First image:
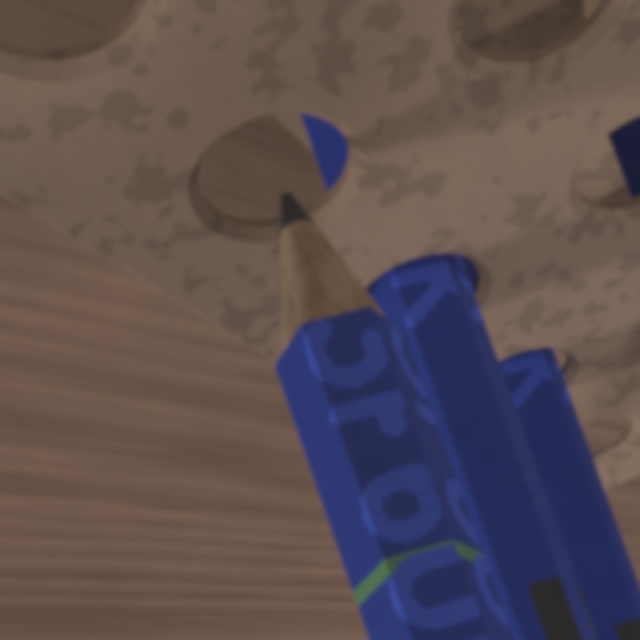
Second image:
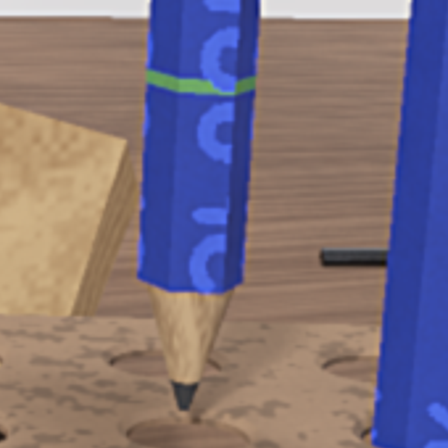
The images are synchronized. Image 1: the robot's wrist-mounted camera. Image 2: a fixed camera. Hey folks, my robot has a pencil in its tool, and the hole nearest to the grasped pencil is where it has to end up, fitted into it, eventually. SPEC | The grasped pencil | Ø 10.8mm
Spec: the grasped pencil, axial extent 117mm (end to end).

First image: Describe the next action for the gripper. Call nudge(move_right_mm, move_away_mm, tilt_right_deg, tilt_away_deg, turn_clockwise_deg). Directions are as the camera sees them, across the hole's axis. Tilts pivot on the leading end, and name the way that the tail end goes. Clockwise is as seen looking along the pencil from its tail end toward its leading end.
nudge(-0.1, 0.7, 0, 0, 0)
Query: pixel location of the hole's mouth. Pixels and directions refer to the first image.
[279, 181]
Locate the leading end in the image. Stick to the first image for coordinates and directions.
[286, 196]
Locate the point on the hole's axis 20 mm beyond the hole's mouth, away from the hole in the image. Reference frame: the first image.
[355, 402]
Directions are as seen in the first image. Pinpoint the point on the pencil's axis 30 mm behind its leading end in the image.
[405, 534]
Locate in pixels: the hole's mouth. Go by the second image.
[188, 429]
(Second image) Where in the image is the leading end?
[183, 410]
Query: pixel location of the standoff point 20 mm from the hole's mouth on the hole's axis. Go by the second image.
[198, 240]
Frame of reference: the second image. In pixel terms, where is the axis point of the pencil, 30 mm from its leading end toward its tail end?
[199, 119]
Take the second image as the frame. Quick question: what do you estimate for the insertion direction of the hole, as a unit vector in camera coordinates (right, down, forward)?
[-0.08, 0.92, 0.37]
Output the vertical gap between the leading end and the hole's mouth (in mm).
2.0 mm
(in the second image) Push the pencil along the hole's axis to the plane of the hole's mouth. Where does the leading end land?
[182, 428]
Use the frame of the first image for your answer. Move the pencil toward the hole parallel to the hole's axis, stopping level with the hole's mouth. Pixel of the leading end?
[278, 175]
